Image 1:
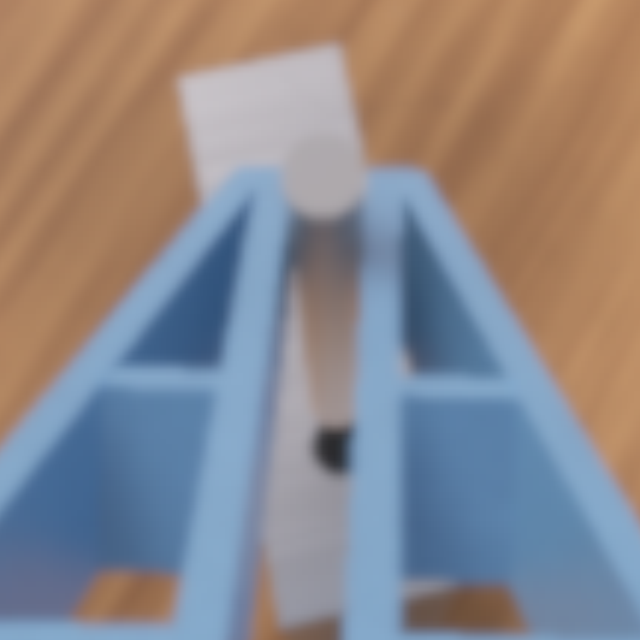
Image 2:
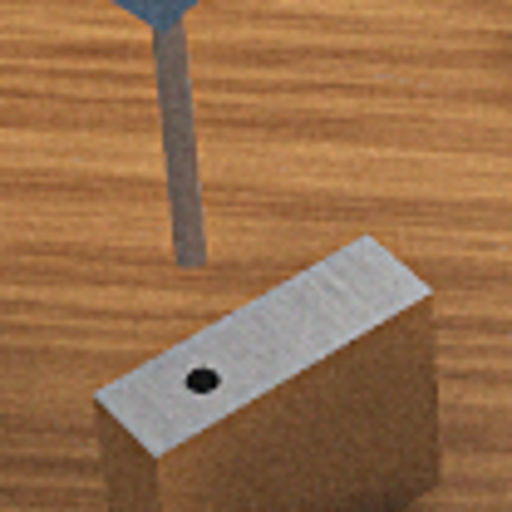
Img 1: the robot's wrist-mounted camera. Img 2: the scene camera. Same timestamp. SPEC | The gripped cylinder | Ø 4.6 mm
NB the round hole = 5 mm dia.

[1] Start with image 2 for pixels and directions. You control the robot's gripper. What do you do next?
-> It's lined up and straight, so guide it straight in.
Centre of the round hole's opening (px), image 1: (339, 446)
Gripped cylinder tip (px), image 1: (336, 397)
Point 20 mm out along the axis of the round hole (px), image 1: (337, 409)
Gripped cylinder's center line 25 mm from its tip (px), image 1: (332, 336)
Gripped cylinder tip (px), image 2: (191, 257)
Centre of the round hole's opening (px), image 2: (202, 380)
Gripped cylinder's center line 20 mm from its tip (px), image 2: (180, 151)
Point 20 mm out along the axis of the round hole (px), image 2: (192, 281)
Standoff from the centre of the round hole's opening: 24.6 mm
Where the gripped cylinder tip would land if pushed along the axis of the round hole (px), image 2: (203, 380)
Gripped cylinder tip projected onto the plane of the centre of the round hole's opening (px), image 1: (339, 444)
